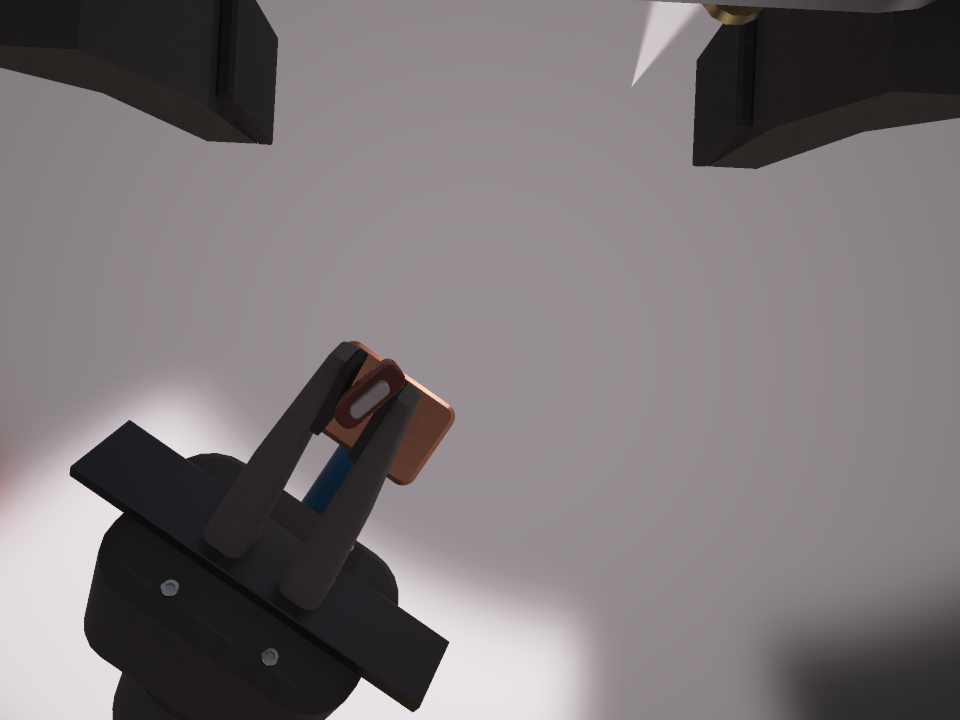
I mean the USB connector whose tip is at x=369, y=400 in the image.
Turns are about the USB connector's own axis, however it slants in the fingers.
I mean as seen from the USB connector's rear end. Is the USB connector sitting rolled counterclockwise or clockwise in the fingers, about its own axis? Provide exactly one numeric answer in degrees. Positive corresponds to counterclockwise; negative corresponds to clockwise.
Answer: +14

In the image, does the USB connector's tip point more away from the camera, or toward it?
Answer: toward
